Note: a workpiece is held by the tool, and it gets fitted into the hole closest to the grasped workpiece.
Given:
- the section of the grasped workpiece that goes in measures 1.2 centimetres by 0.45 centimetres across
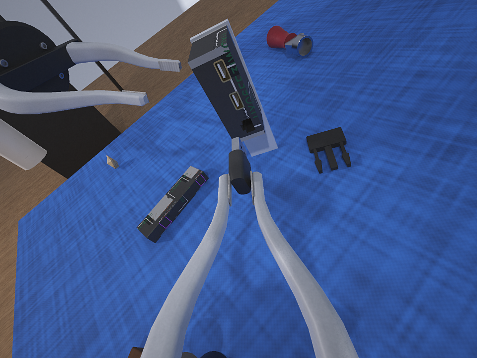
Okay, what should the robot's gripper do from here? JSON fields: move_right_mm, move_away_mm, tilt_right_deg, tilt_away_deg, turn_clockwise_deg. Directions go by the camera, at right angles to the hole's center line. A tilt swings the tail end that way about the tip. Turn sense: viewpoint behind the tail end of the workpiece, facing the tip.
{"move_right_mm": 0.1, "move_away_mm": 0.1, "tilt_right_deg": 0, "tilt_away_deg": 0, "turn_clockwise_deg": 0}
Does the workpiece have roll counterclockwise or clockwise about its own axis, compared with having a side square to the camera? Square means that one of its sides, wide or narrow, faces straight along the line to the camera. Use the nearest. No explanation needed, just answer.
Counterclockwise
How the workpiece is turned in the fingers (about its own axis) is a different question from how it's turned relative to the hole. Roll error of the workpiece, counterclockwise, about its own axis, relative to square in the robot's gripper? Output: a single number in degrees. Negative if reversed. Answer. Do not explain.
17
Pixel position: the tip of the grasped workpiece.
(239, 144)
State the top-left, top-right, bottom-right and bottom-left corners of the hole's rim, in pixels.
(229, 95), (236, 92), (243, 106), (237, 109)
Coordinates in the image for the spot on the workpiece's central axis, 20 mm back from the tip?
(240, 170)
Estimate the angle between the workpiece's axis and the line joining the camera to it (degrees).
41
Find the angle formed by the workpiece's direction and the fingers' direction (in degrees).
3
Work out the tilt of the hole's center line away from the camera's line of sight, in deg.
31
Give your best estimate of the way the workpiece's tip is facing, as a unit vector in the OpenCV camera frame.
[-0.02, -0.76, 0.65]
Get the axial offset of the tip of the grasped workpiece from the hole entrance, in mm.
46.8
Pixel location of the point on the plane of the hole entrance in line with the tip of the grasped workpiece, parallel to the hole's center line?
(236, 101)
